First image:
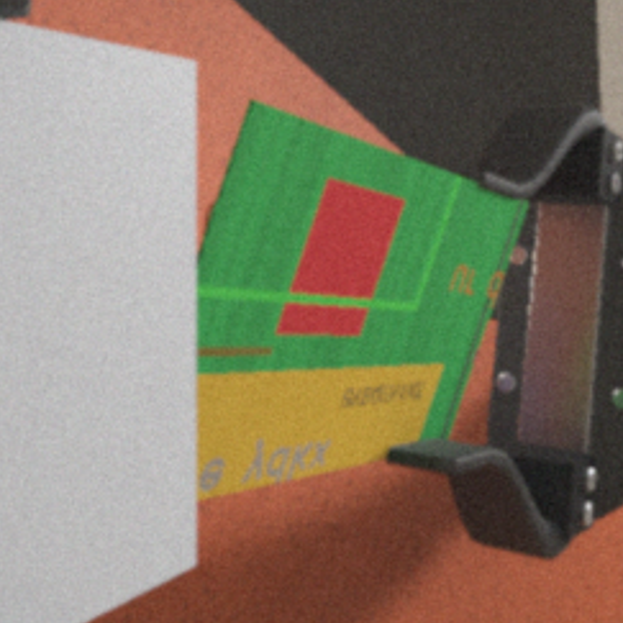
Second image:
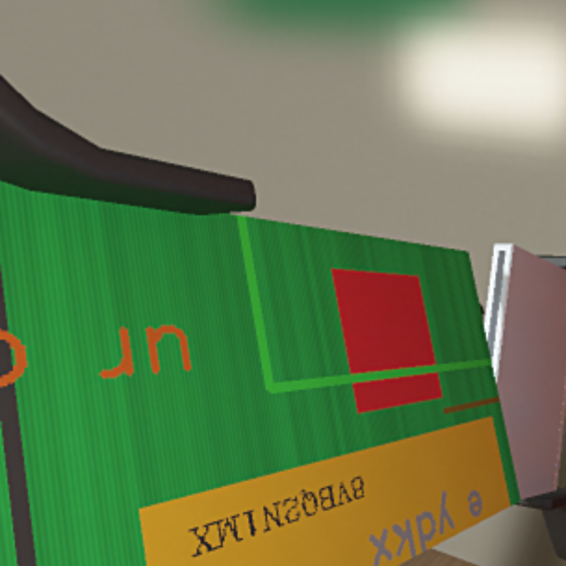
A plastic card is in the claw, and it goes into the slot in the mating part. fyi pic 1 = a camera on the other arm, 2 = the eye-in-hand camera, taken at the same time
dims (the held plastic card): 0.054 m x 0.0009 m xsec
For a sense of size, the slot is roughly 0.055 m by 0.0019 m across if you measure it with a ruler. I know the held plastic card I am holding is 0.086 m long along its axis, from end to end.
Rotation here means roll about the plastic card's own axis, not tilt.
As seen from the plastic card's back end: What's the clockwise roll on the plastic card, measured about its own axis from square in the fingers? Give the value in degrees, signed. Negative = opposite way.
-14.6
